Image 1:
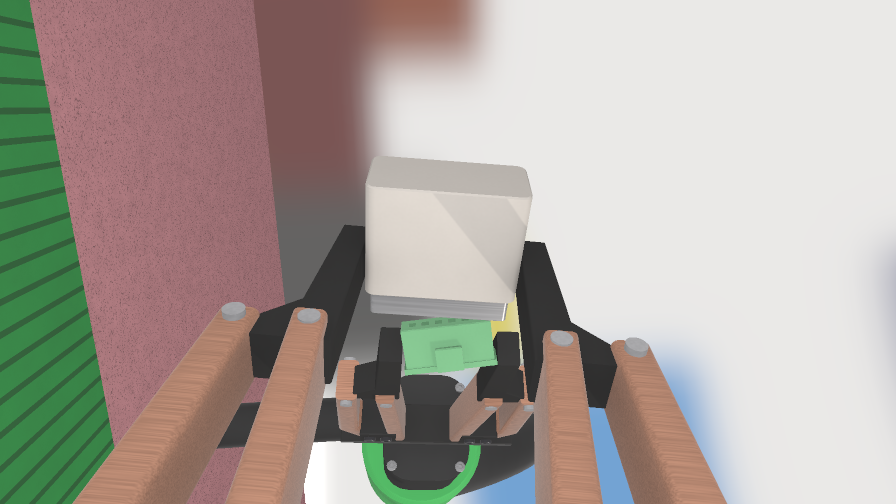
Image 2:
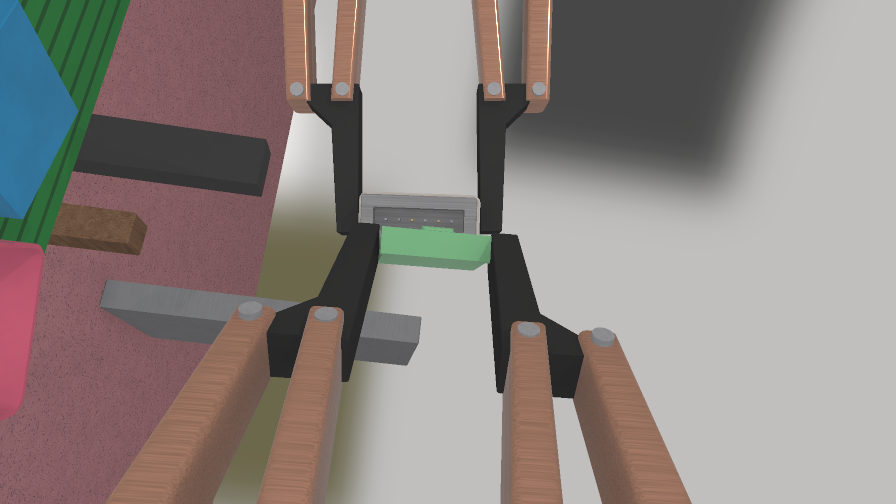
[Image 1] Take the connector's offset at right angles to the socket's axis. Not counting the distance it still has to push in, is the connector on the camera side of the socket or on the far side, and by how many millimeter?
On the far side, 11 mm.
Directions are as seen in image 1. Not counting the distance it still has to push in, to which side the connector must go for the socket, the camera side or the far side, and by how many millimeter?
To the camera side, 11 mm.
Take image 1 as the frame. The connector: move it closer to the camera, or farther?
Closer
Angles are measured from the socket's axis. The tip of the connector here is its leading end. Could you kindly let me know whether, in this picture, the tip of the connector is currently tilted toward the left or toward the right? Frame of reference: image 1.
The tip is tilted toward the left.
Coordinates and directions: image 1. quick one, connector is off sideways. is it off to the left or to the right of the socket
to the right
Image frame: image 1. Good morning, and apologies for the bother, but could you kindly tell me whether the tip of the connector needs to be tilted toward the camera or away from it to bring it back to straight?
Toward
